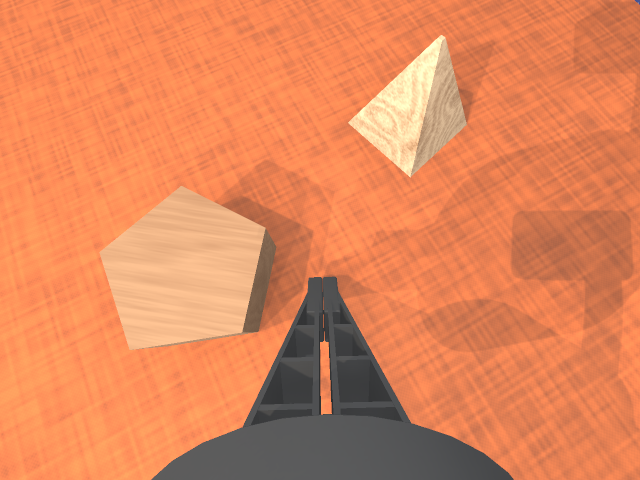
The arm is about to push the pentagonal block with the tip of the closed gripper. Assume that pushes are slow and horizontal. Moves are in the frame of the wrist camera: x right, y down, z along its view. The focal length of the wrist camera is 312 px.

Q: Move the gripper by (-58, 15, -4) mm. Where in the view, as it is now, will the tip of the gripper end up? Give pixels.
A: (216, 319)

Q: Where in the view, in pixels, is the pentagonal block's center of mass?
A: (198, 272)

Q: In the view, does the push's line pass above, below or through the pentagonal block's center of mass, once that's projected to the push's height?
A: Below it

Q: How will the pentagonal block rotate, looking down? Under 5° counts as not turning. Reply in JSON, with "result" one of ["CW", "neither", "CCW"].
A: {"result": "CW"}
